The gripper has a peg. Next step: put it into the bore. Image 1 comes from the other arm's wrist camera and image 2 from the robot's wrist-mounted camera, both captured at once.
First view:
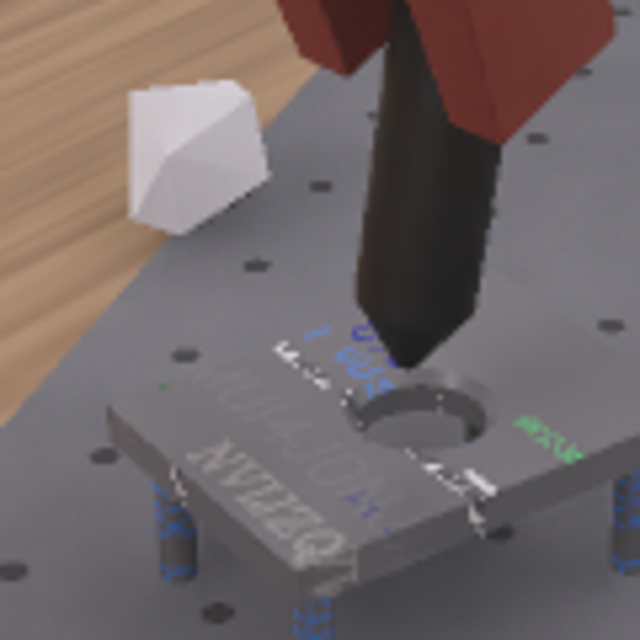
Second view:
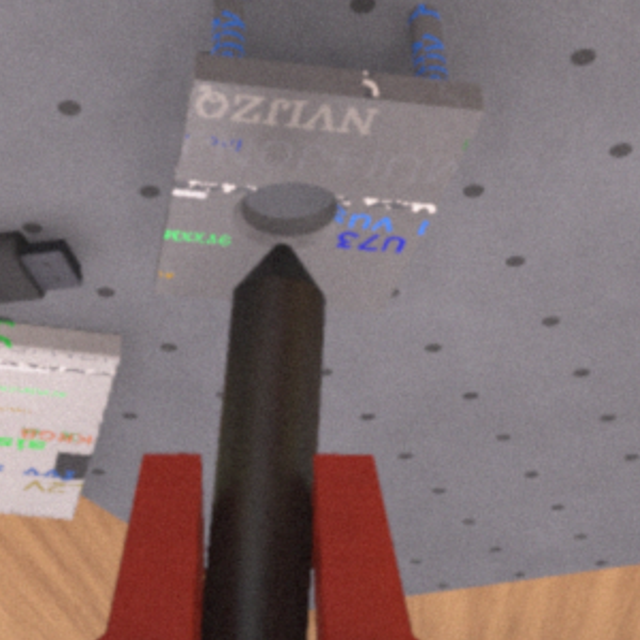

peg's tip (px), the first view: (405, 363)
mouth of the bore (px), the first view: (421, 409)
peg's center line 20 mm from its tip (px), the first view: (427, 213)
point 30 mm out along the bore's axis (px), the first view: (421, 188)
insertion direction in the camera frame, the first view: [-0.01, 0.79, 0.61]
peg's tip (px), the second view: (282, 247)
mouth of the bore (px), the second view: (289, 216)
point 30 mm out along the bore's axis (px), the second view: (293, 379)
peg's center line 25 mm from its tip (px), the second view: (271, 397)
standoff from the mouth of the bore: 8.8 mm
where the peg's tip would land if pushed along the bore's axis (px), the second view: (281, 202)
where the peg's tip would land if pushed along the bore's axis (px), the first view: (406, 425)
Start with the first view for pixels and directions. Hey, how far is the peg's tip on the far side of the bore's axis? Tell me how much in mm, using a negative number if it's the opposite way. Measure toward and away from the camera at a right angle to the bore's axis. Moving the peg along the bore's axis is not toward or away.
-3.8
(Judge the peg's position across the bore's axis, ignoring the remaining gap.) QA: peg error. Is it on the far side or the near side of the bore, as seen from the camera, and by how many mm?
Near side, 3.8 mm
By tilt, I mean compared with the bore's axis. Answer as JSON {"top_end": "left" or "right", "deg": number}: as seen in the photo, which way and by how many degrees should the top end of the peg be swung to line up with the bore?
{"top_end": "left", "deg": 7.6}
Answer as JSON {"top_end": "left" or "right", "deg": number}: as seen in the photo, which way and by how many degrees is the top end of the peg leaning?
{"top_end": "right", "deg": 7.6}
